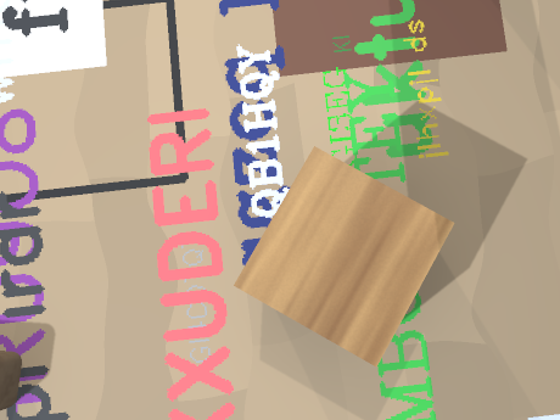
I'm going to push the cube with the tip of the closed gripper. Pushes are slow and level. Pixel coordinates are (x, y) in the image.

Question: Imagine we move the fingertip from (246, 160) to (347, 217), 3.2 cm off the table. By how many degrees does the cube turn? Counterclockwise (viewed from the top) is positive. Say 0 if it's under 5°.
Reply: -21
